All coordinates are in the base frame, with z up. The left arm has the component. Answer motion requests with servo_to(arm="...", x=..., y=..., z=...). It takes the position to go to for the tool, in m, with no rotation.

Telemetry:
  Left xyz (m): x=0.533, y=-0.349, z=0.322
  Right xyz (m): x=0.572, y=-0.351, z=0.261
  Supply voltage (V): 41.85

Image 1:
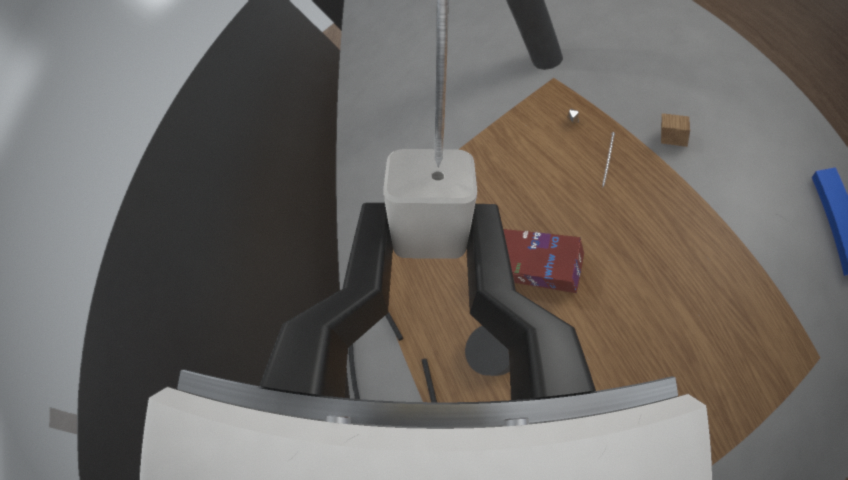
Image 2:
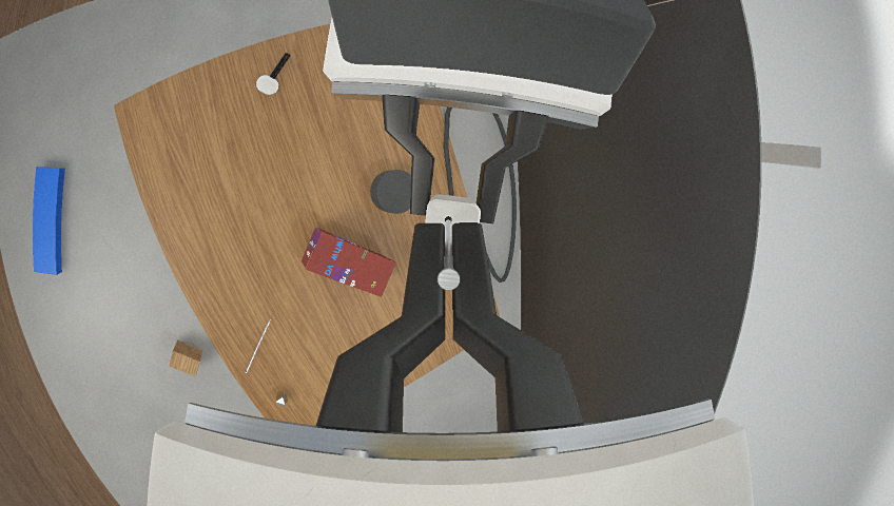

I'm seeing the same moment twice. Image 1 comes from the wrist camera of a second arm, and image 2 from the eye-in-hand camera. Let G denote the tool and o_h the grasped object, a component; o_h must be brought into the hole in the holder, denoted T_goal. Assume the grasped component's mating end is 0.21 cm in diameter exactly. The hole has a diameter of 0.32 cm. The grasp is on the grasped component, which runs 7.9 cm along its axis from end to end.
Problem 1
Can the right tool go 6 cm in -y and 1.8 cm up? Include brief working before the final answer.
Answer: Now at x=0.572, y=-0.351, z=0.261
Move by x=0.000, y=-0.060, z=0.018
x: 0.572 + 0.000 = 0.572
y: -0.351 - 0.060 = -0.411
z: 0.261 + 0.018 = 0.279
=> servo_to(arm="right", x=0.572, y=-0.411, z=0.279)
